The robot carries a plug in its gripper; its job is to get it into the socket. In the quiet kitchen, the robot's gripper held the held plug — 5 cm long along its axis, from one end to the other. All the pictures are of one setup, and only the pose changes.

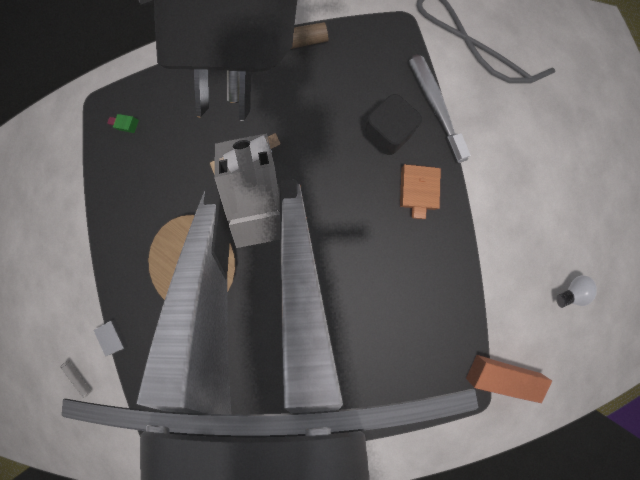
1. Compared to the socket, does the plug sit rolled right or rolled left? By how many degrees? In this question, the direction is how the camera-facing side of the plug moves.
18° left
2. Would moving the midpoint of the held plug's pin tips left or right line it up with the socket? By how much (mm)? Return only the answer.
1.2 mm right
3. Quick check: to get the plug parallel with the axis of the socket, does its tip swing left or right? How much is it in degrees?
10° right
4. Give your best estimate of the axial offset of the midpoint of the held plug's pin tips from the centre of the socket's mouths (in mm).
16.0

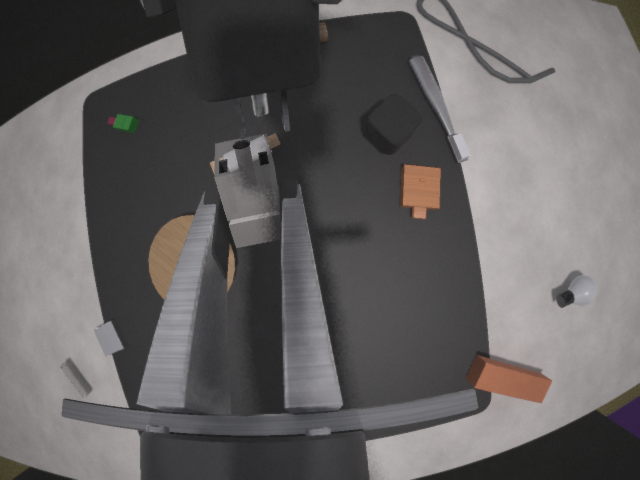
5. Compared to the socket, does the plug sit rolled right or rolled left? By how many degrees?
1° left
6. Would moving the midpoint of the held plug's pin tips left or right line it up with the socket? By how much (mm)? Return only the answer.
8.1 mm left
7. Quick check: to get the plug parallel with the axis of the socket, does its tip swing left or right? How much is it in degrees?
0°
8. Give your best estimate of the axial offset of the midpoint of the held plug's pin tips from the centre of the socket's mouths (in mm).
9.5

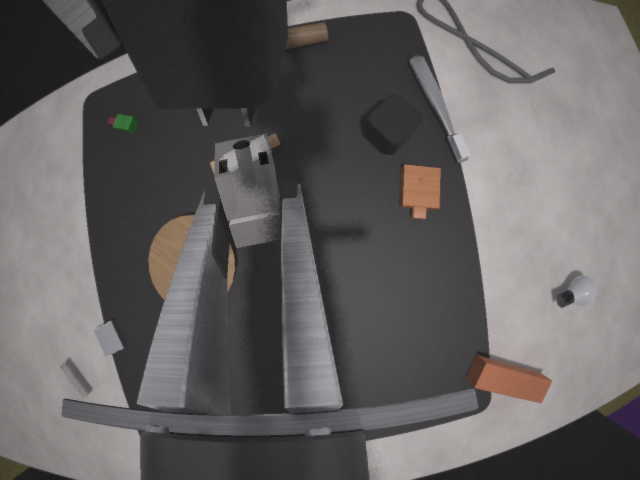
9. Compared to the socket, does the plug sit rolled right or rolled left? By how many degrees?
18° left
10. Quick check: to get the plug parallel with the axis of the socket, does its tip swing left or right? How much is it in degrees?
3° left
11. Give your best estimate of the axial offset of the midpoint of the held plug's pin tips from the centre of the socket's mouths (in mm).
16.4

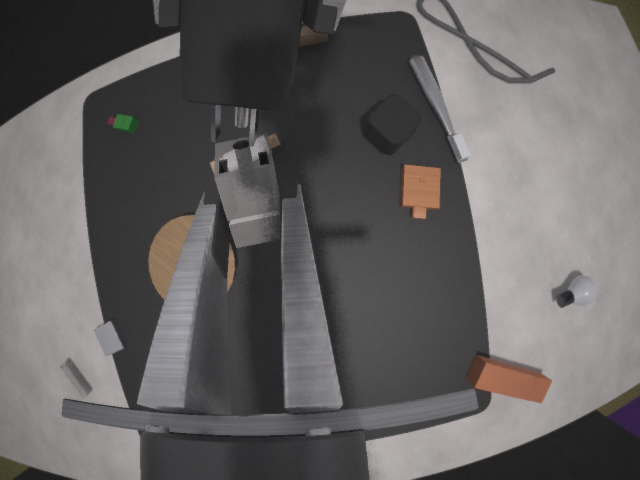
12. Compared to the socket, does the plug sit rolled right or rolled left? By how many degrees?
15° left
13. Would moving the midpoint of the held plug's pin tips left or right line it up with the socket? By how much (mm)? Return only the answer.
0.1 mm right
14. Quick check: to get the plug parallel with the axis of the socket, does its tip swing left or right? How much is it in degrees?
12° right
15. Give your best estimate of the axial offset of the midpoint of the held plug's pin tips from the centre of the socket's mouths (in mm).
1.9

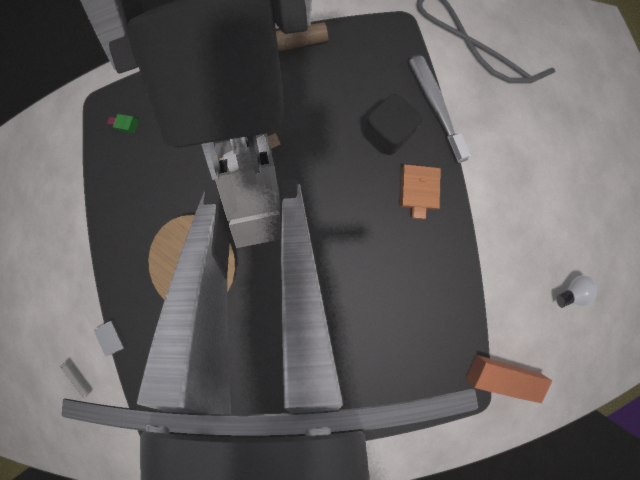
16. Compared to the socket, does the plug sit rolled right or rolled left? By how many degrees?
8° left
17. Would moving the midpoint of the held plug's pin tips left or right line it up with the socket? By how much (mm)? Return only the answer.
1.6 mm right
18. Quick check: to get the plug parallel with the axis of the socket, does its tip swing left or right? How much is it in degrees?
1° left
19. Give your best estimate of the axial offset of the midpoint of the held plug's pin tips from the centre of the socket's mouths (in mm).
0.3
